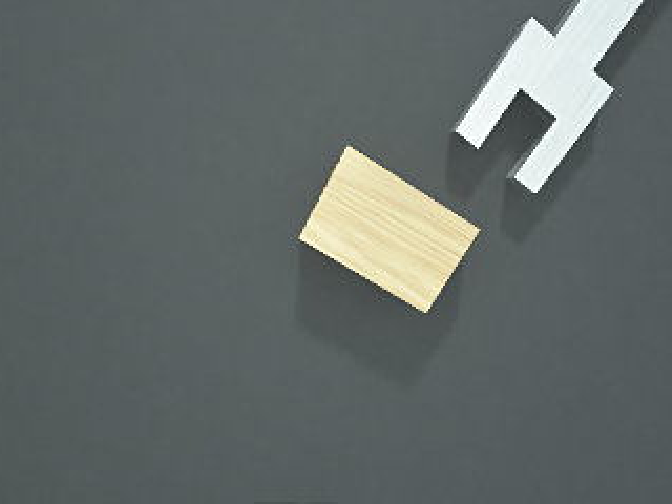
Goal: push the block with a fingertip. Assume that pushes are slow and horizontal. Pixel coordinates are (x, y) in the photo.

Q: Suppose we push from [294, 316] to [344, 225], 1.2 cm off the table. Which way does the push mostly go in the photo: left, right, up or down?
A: up

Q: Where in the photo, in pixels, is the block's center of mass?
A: [386, 232]

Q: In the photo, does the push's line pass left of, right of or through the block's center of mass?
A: Left of it

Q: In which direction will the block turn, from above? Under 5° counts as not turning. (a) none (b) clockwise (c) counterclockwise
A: b
